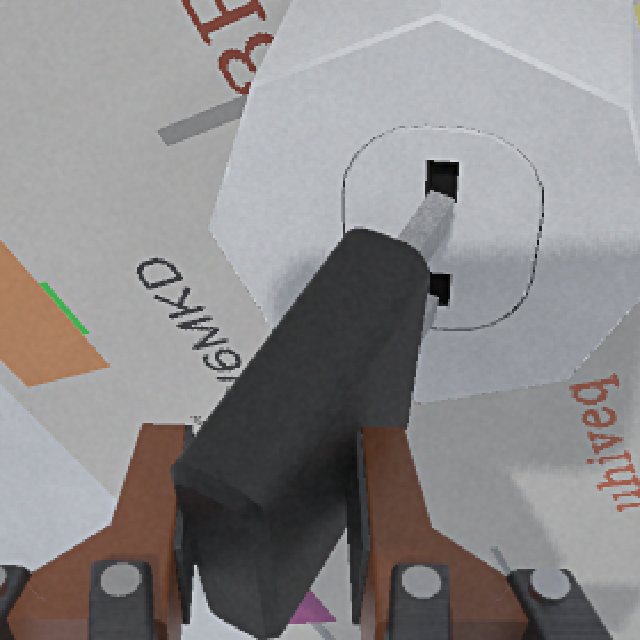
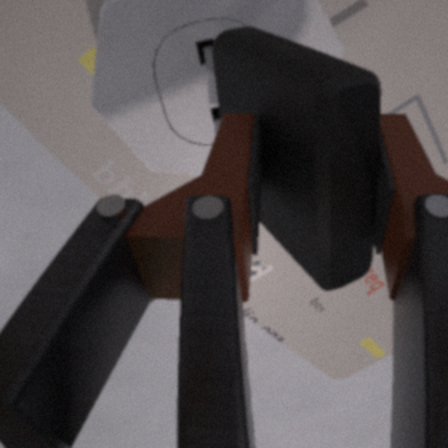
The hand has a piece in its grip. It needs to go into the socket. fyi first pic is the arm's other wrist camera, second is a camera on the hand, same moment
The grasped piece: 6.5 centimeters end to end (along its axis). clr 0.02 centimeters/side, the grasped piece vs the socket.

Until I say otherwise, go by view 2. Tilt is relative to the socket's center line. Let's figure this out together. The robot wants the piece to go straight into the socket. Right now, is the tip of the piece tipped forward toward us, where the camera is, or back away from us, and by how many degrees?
Back away from us, 5 degrees.
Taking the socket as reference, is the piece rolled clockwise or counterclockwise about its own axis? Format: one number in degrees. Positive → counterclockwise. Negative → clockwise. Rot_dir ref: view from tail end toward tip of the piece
-6
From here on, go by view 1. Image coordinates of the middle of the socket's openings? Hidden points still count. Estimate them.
(438, 239)
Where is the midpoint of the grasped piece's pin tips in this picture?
(434, 259)
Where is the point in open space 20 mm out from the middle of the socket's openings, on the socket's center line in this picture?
(421, 318)
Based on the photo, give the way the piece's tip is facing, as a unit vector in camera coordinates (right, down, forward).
[0.49, -0.76, 0.44]
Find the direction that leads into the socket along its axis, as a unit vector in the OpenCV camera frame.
[0.21, -0.78, 0.59]
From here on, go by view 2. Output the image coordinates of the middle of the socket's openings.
(213, 85)
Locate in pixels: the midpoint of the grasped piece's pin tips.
(215, 93)
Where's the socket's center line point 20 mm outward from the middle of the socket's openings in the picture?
(221, 118)
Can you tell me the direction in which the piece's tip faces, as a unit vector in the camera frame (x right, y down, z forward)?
[-0.47, -0.38, 0.80]
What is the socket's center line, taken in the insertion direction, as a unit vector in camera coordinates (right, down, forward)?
[-0.21, -0.54, 0.82]
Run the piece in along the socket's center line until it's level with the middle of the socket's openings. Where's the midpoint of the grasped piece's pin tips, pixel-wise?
(213, 85)
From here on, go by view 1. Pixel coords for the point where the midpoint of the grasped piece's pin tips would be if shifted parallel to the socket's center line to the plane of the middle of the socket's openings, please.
(438, 239)
